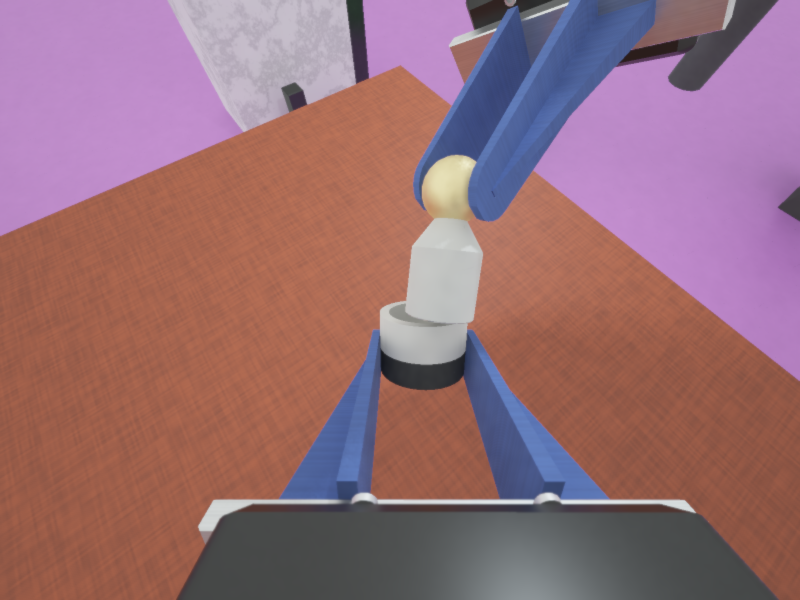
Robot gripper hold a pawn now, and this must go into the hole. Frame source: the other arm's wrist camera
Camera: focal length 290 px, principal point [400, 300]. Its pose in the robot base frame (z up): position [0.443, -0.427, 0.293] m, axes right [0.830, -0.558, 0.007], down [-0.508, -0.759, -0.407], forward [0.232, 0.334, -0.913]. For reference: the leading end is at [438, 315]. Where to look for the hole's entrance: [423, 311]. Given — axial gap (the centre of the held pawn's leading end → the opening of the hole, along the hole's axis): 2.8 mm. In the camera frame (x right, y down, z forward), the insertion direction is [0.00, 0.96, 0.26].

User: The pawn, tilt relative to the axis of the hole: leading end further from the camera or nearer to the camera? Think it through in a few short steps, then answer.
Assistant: If it were straight, the pawn would be seen about 72° from end-on
It's seen about 78° from end-on
Its rear end leans 78 - 72 = 6° further from the camera, so its leading end points nearer to the camera
Answer: nearer
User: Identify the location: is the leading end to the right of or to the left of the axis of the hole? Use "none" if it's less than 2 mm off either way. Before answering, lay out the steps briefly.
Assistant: Leading end at [438, 315], hole at [423, 311]
Gap along the axis ≈ 2.8 mm
Pushed straight in, it lands at [438, 322]
Its miss has a component of 15.4 px to the right
Scale that way ≈ 2.41 px/mm
Offset = 15.4 / 2.41 = 6.4 mm
Answer: right
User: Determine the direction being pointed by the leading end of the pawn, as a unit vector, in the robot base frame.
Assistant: [-0.54, -0.63, -0.56]
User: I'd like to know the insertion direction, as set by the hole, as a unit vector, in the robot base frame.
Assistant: [-0.43, -0.64, -0.63]
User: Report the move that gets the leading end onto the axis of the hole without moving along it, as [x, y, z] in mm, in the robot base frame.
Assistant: [0.8, 9.9, -10.6]
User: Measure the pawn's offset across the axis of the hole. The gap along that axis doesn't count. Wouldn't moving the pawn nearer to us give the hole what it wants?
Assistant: No
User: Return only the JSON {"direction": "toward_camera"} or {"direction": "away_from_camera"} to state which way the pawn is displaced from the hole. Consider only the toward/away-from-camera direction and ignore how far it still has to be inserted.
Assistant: {"direction": "toward_camera"}
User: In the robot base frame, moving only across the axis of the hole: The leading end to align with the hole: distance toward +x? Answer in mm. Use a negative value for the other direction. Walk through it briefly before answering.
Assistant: Move to the right ≈ -6.4 mm, along [0.78, -0.61, 0.09]
Move further from the camera ≈ 13.0 mm, along [0.45, 0.46, -0.77]
x: -6.4 × 0.78 + 13.0 × 0.45 = 0.9 mm
Answer: 0.9
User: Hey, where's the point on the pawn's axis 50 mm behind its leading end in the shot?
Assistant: [455, 181]
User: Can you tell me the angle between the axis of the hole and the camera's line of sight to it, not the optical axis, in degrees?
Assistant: 73 degrees
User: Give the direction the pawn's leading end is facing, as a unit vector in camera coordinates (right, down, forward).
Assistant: [-0.10, 0.98, 0.17]
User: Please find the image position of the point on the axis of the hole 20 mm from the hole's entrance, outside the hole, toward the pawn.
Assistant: [424, 266]
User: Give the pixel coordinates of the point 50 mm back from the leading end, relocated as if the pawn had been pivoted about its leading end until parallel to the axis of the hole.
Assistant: [444, 178]
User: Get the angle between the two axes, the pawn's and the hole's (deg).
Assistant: 8 degrees
